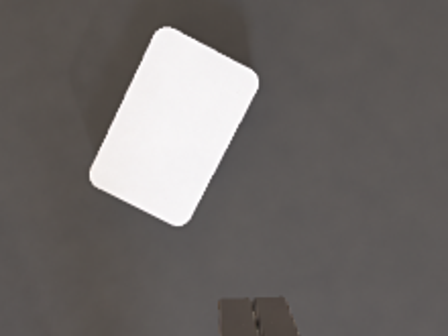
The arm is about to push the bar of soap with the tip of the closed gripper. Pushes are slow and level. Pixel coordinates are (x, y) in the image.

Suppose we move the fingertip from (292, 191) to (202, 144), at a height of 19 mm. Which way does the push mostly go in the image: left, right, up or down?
left

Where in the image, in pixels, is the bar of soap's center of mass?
(174, 128)

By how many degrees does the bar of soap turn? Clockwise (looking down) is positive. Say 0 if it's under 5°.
0
